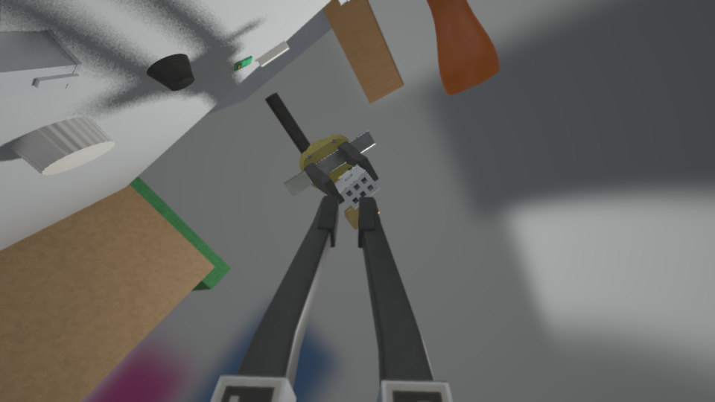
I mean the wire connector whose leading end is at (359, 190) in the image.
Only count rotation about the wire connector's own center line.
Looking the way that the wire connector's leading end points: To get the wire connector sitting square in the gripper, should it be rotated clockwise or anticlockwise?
Anticlockwise
